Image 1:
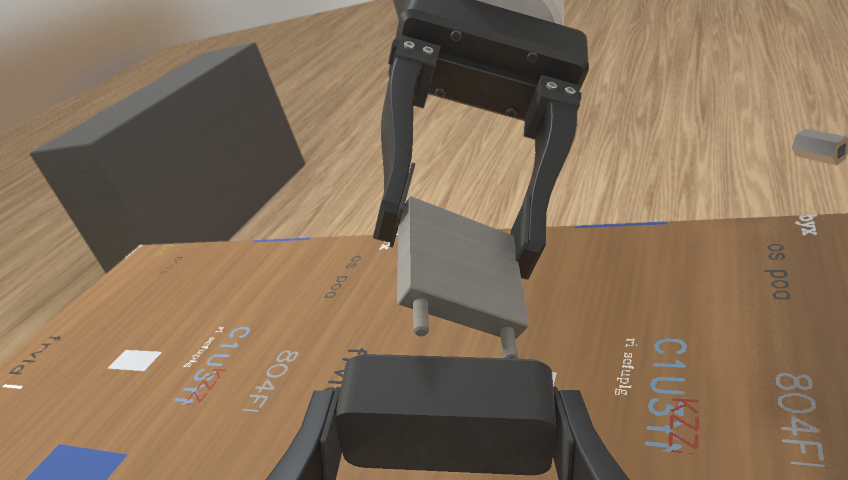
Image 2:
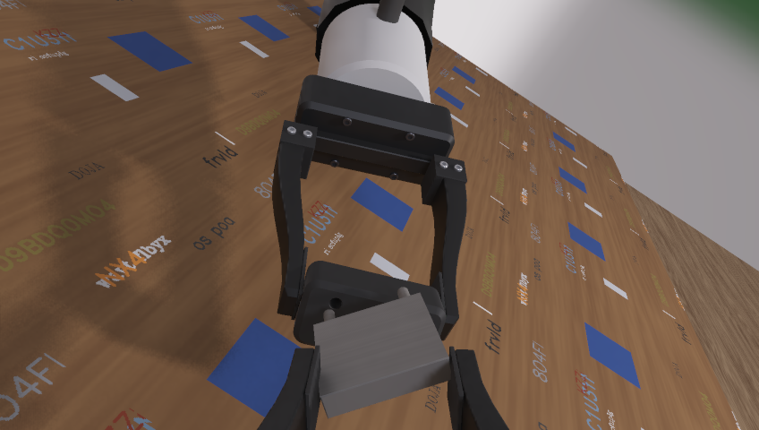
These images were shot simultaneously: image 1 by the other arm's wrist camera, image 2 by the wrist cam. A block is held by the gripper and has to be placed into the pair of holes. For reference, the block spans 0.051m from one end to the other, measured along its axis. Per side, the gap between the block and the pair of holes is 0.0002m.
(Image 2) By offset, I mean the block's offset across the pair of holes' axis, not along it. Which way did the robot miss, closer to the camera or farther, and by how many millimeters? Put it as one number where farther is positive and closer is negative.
-6.1 mm
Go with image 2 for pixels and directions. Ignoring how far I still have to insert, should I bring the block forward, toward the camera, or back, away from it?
I should bring it back.
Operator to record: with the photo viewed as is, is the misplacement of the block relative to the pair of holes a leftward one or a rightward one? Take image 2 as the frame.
Leftward
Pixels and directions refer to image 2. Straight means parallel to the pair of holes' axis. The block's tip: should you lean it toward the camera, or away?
away
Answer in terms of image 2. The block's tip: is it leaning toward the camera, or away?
toward
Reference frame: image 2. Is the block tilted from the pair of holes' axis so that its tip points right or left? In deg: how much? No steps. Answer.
left, 5°
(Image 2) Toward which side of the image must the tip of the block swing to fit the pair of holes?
Right
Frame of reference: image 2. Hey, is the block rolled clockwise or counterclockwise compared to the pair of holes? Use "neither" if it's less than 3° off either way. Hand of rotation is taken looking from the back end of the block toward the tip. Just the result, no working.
counterclockwise
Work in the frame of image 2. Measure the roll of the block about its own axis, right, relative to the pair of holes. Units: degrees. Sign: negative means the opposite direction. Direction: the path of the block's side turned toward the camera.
-30
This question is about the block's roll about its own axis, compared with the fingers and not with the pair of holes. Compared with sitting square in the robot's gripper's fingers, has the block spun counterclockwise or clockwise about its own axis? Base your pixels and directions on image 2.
counterclockwise
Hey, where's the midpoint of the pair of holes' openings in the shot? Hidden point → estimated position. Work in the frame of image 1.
(452, 367)
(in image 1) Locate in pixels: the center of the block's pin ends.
(467, 347)
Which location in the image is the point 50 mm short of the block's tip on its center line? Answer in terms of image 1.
(457, 225)
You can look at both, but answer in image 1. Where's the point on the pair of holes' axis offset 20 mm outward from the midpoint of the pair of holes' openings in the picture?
(455, 311)
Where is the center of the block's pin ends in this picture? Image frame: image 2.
(365, 302)
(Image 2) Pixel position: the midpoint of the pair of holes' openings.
(371, 311)
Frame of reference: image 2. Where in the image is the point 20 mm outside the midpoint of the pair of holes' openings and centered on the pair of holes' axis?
(374, 340)
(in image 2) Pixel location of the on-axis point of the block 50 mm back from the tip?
(387, 387)
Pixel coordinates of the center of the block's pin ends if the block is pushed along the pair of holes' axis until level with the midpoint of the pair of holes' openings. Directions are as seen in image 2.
(365, 298)
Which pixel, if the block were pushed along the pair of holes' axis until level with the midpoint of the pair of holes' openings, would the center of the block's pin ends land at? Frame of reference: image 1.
(466, 356)
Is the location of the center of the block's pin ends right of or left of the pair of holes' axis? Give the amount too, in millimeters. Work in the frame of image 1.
right, 3.7 mm
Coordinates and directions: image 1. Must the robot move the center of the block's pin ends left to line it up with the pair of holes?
yes
